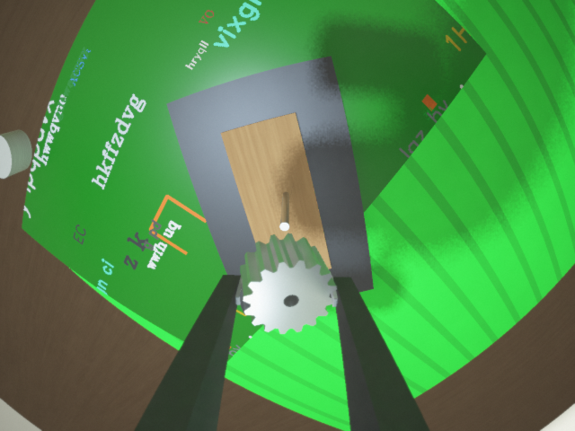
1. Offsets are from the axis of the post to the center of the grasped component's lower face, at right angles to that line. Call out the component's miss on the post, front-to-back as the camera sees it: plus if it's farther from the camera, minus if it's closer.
-7 mm
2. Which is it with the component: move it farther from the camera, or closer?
Move it farther from the camera, 7 mm.
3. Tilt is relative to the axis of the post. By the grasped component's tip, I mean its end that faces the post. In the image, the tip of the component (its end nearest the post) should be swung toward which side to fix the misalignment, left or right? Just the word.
right
